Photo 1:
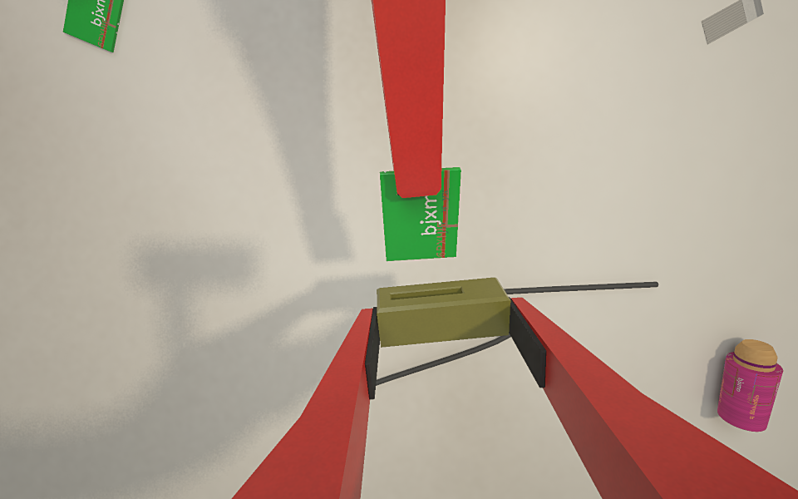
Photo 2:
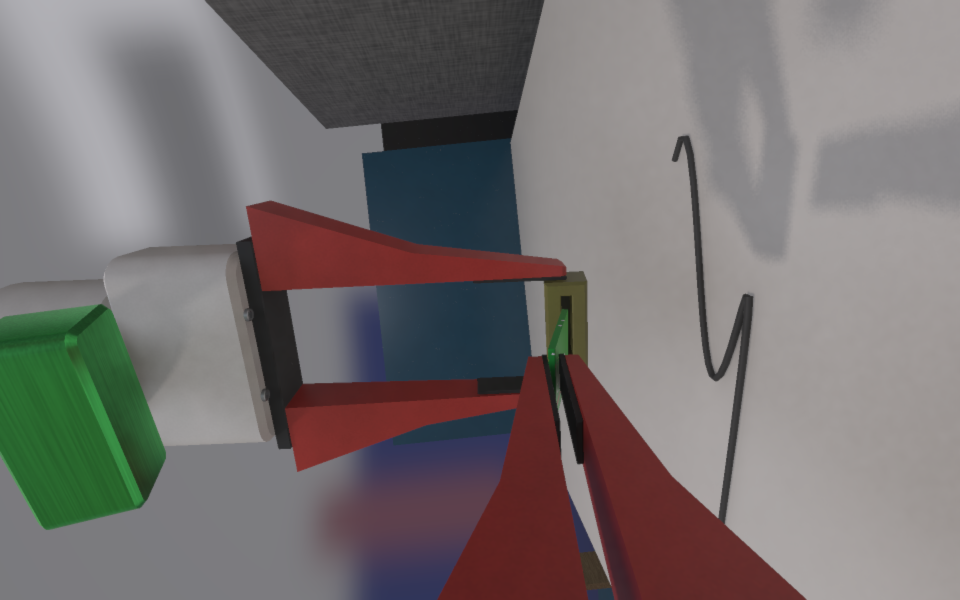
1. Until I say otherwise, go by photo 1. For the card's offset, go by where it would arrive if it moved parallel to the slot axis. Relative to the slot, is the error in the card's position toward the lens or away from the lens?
Toward the lens

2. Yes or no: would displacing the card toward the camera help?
No

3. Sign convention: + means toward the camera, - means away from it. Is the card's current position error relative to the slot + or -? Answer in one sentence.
The error is +.

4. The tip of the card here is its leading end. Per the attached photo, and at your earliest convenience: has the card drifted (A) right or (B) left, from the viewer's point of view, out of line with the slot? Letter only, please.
B

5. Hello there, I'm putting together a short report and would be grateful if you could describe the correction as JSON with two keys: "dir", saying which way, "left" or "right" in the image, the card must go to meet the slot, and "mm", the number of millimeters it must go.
{"dir": "right", "mm": 1.3}

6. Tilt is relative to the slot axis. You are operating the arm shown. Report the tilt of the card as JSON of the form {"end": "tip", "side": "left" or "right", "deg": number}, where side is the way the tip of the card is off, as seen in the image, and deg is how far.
{"end": "tip", "side": "left", "deg": 2.2}

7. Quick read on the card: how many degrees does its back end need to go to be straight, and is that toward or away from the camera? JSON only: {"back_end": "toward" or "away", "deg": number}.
{"back_end": "away", "deg": 10.5}

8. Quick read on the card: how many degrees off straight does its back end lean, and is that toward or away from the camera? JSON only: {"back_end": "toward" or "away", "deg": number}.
{"back_end": "toward", "deg": 10.5}

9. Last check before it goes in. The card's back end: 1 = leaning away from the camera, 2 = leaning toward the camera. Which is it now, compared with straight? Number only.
2
